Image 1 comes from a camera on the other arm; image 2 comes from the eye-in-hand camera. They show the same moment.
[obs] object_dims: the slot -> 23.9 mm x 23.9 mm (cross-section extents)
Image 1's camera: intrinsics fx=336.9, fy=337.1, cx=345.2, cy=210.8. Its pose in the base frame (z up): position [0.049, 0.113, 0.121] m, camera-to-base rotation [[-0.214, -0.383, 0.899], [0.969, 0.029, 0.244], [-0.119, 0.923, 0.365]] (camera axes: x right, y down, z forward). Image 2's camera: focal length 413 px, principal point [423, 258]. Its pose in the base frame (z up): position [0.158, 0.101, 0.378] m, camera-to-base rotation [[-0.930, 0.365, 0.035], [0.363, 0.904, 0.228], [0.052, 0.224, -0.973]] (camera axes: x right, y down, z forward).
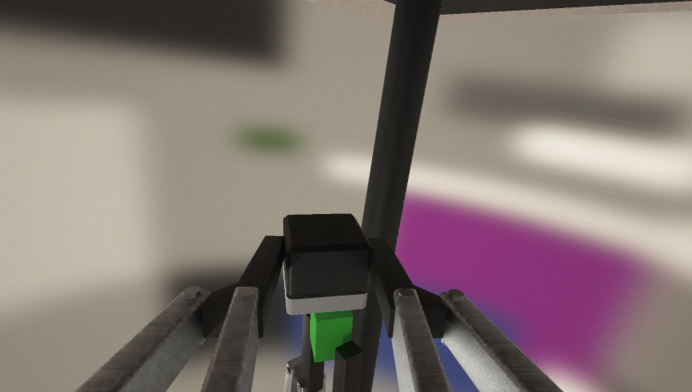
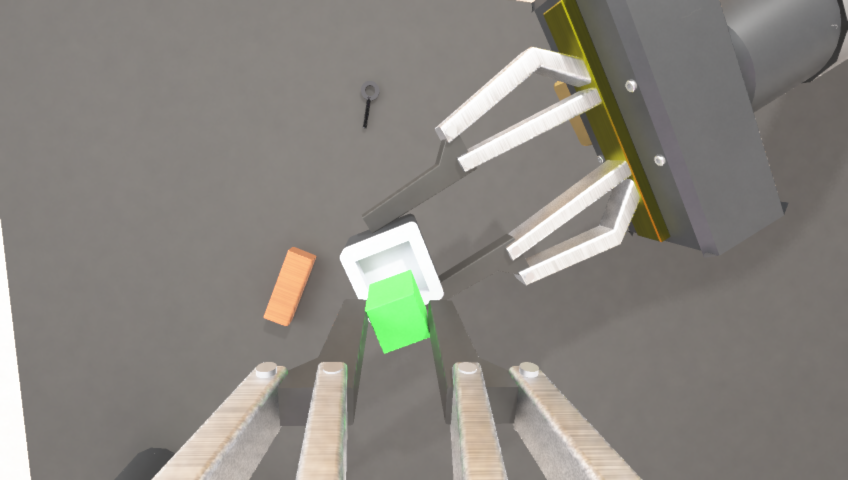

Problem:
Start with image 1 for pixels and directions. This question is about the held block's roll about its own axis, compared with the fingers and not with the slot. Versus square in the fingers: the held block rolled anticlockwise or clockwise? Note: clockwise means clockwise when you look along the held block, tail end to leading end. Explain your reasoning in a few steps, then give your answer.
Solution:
Across its leading end, its midline runs from [313, 308] to [348, 304]
Square in the fingers, that would run from [315, 312] to [345, 300]
So it's rolled about 22° anticlockwise
Final answer: anticlockwise

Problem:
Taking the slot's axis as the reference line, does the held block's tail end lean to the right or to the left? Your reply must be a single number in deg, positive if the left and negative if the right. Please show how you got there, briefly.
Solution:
Leading end at [331, 306]
20 mm back along its center line: [329, 338]
If it were straight, that would be at [329, 338]
The difference has a component of 0.4 px to the right
At about 1.99 px/mm, that's 0.4 / 1.99 = 0.2 mm
Its tail end leans asin(0.2 / 20) = 1° that way, so its leading end points to the left
Final answer: -1

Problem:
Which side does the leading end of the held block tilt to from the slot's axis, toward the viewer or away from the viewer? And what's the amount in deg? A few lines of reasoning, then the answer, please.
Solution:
Leading end at [331, 306]
20 mm back along its center line: [329, 338]
If it were straight, that would be at [329, 338]
The difference has a component of 0.1 px away from the viewer
At about 1.46 px/mm, that's 0.1 / 1.46 = 0.1 mm
Its tail end leans asin(0.1 / 20) = 0° that way
Final answer: 0°

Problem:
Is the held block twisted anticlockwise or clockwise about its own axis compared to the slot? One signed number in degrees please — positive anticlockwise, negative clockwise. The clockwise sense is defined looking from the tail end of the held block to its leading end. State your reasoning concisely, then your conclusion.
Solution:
Across its leading end, its midline runs from [313, 308] to [348, 304]
Matched to the slot, that would run from [313, 307] to [348, 304]
So it's rolled about 1° clockwise
Final answer: -1
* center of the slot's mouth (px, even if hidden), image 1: [321, 288]
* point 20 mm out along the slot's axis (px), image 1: [320, 322]
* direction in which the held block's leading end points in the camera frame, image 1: [0.06, -0.92, -0.39]
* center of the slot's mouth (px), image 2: [392, 276]
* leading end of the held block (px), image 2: [398, 295]
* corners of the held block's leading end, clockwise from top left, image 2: [369, 284], [410, 268], [425, 307], [385, 321]
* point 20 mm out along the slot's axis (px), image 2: [392, 293]
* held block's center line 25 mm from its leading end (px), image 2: [398, 323]
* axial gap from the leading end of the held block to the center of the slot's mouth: 10.4 mm
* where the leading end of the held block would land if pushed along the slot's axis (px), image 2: [397, 286]
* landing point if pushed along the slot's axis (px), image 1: [332, 288]
